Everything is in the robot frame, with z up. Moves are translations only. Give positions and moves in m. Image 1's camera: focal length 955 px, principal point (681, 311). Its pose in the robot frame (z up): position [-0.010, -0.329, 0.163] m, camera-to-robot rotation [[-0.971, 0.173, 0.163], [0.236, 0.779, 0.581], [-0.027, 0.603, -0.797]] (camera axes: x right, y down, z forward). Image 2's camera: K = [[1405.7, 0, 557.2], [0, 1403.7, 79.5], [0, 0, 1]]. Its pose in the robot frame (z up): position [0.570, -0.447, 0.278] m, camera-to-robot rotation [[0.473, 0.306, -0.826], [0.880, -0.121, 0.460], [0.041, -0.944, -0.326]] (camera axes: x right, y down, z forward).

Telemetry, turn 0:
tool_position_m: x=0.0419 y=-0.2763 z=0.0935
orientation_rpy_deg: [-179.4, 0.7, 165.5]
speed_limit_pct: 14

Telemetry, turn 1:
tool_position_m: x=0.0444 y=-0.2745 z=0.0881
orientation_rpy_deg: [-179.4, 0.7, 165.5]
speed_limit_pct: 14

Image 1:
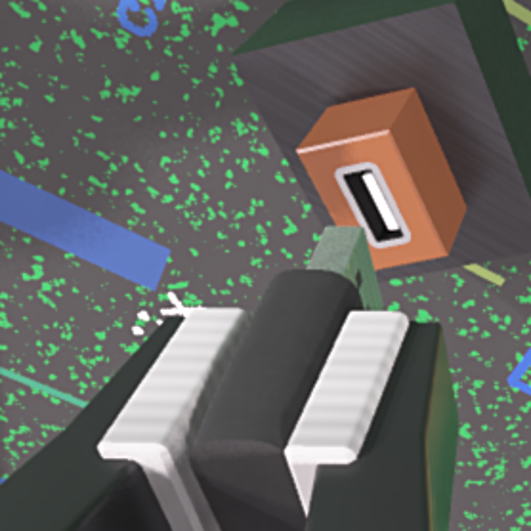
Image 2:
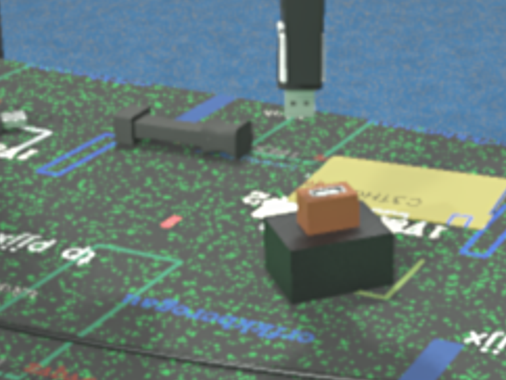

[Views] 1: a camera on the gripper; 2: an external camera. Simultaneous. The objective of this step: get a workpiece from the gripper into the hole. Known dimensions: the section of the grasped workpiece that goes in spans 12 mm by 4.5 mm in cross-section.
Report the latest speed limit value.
14%
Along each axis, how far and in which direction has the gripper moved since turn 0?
x=0.0025 y=0.0018 z=-0.0054
